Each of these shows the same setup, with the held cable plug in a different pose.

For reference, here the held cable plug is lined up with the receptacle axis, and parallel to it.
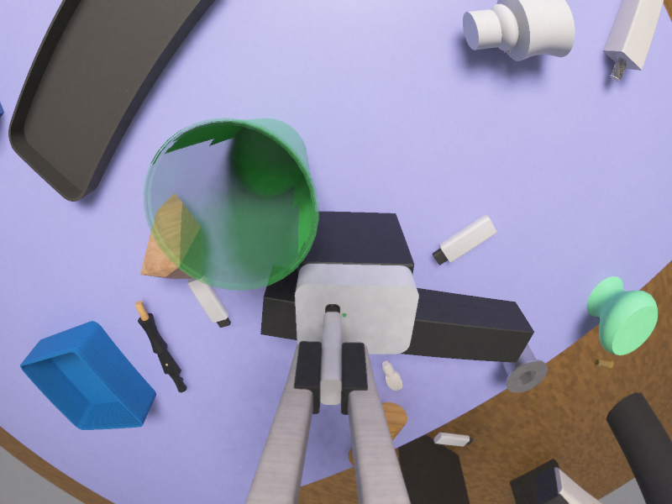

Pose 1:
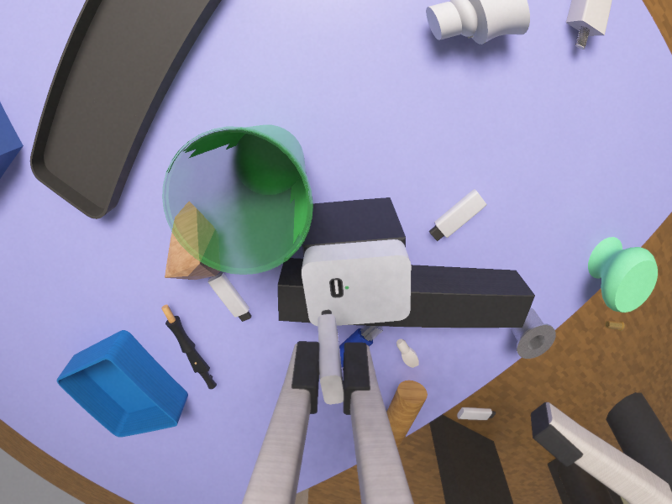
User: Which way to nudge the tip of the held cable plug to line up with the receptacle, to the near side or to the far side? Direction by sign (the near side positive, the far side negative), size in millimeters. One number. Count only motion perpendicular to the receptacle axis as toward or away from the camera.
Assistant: +0.7
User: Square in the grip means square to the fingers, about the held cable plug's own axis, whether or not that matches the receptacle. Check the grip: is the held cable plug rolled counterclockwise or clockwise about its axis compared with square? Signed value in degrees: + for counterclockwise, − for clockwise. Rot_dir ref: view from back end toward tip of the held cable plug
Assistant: +8.6
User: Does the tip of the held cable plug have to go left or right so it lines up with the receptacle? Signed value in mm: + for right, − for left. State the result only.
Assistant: +4.1
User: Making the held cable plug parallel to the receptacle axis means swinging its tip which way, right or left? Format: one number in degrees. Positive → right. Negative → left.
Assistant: +3.5
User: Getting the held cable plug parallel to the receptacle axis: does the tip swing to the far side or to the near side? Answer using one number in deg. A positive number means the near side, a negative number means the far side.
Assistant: +3.9
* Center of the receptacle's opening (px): (336,288)
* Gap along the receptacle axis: 24.9 mm

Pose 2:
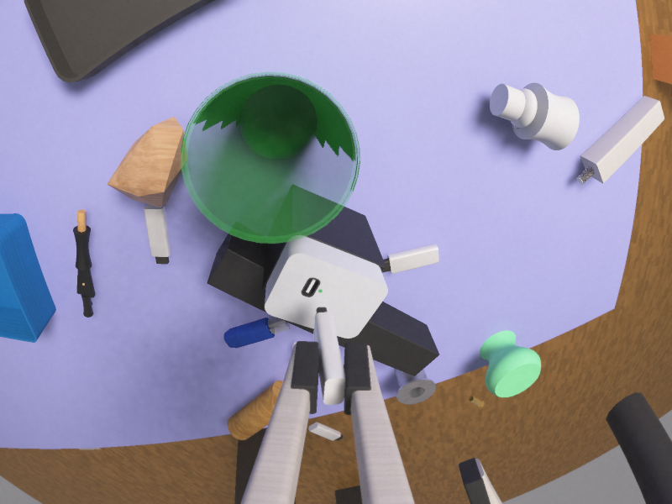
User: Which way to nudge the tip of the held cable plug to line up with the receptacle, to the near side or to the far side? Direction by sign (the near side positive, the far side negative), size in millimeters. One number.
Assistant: +2.4
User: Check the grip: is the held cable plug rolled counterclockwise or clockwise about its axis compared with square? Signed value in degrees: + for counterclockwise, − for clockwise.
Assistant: -3.2
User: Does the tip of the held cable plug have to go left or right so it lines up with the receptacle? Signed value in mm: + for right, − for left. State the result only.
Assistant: -3.7
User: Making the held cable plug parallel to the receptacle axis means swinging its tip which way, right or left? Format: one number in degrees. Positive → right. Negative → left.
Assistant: +1.9
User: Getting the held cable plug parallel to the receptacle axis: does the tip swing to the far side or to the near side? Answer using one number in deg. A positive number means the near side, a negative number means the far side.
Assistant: +3.5
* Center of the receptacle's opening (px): (310,287)
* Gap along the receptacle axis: 19.0 mm

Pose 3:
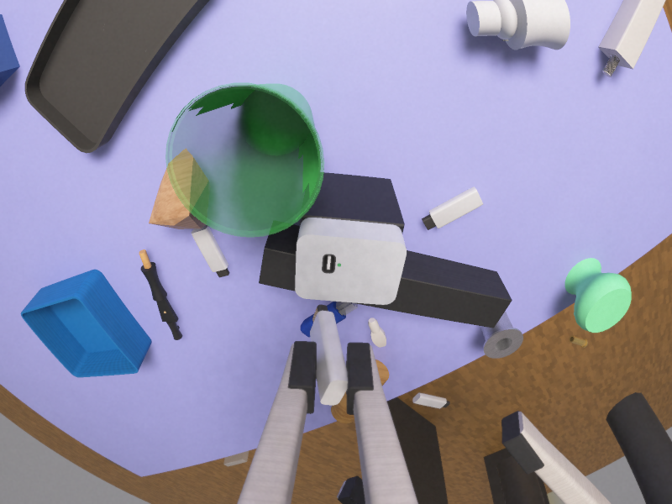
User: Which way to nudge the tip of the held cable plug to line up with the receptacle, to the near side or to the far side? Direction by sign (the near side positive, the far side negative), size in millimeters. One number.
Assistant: +6.3
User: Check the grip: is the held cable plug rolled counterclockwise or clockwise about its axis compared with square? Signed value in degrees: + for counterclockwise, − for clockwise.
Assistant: -18.0
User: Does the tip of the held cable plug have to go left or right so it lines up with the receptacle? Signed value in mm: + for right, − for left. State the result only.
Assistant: +2.9
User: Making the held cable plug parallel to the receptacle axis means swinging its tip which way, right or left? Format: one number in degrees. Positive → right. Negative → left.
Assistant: +9.4
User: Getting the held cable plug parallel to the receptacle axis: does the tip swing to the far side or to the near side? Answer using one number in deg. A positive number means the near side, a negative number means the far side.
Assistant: +3.4
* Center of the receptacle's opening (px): (328,263)
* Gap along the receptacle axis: 30.5 mm

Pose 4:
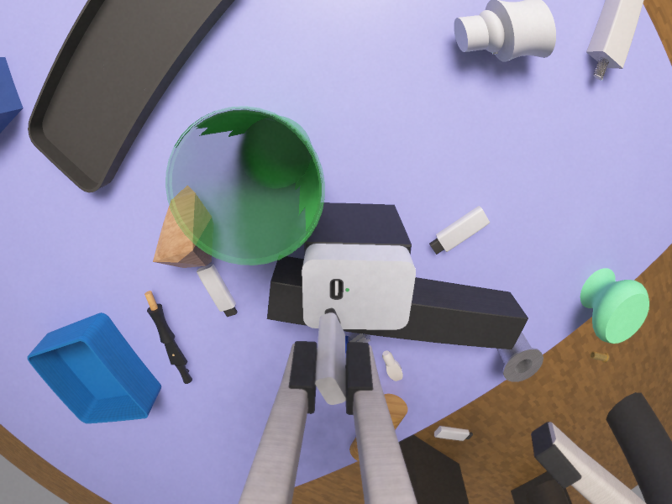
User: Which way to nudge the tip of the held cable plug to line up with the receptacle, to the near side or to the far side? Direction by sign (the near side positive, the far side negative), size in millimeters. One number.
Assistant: +3.9
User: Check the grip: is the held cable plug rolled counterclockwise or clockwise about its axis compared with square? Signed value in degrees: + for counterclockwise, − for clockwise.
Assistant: +22.3
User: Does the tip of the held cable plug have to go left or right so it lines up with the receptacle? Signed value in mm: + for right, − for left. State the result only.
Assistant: +1.6
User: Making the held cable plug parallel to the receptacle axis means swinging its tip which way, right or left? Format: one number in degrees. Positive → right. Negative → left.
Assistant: 0.0
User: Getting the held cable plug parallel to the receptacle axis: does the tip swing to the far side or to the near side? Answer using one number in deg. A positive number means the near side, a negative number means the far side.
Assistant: 0.0
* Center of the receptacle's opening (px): (336,289)
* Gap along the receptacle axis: 17.8 mm

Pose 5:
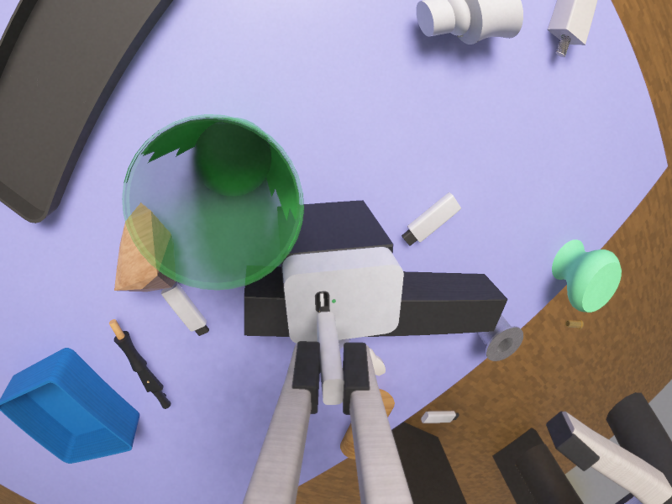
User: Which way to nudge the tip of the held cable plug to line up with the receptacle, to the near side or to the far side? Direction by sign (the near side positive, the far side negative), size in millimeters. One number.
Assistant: +3.6
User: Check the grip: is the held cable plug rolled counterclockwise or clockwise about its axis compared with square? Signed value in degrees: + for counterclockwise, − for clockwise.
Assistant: 0.0
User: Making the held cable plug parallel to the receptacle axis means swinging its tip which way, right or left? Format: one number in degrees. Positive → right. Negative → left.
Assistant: -4.2
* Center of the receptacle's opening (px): (322,302)
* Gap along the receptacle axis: 5.1 mm

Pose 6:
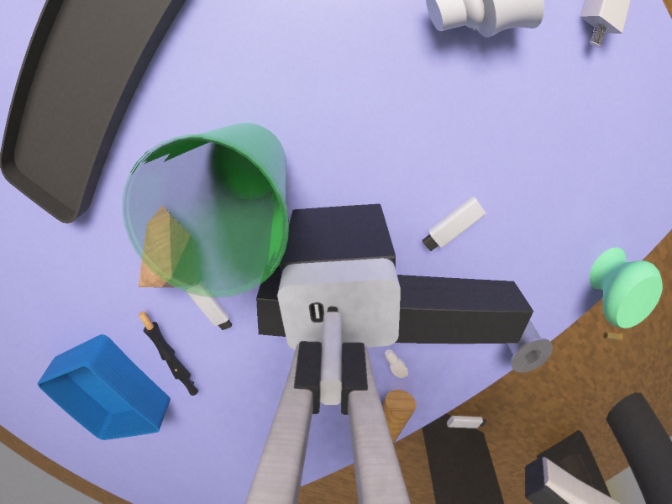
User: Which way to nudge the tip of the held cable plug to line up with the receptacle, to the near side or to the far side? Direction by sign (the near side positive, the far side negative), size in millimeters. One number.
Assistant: -1.2
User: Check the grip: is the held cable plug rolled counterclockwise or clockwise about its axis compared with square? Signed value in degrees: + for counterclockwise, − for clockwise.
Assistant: 0.0
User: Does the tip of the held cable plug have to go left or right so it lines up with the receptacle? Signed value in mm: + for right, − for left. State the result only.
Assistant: -7.3
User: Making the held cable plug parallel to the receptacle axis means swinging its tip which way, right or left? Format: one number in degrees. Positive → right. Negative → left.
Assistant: -0.8
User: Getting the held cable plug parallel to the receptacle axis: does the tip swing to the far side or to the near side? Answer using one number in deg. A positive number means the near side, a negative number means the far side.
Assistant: +1.9
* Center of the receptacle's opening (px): (317,312)
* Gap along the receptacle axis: 2.6 mm

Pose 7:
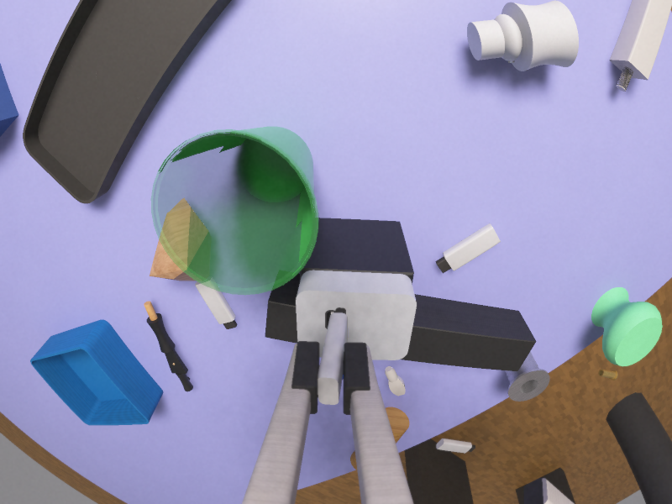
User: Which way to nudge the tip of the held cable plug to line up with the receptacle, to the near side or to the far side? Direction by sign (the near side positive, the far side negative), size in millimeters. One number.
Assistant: -4.6
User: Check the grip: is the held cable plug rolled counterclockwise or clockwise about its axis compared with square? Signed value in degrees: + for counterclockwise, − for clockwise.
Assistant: +3.4
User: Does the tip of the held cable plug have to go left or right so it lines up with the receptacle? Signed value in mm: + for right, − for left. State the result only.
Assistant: -4.0
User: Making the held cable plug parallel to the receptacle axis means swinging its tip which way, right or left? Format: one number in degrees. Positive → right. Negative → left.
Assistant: -3.7
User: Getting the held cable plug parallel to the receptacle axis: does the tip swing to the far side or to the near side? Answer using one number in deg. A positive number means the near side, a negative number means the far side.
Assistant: +0.6
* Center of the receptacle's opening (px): (332,320)
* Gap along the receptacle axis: 2.2 mm
